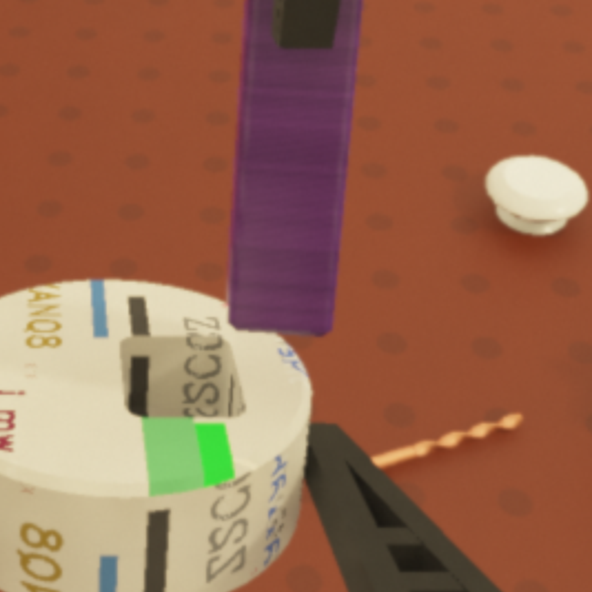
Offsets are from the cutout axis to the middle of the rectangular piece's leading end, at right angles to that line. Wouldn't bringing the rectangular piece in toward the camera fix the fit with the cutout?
Yes
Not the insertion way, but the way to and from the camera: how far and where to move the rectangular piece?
1.8 mm closer to the camera
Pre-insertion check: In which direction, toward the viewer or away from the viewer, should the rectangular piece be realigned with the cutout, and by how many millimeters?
Toward the viewer, 1.8 mm
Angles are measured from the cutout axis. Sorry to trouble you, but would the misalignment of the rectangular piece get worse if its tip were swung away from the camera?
No
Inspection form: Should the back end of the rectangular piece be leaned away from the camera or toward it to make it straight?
The back end should be leaned 4° toward the camera.
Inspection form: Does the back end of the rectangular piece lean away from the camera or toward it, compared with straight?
The back end leans 4° away from the camera.
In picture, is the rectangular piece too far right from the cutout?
Yes
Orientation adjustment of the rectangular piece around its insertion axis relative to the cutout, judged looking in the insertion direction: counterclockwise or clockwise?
counterclockwise
